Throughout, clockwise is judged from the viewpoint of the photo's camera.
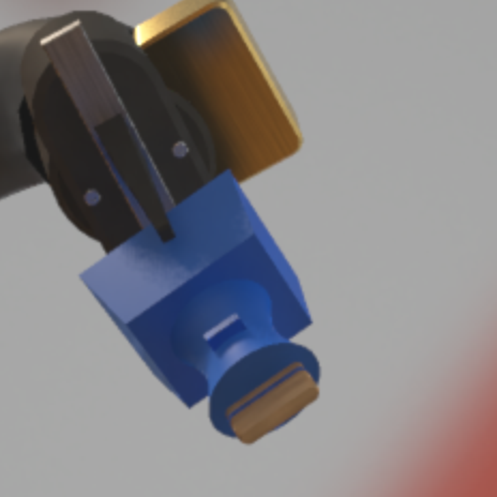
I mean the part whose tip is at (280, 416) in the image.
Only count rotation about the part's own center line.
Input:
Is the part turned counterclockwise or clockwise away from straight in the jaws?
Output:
counterclockwise
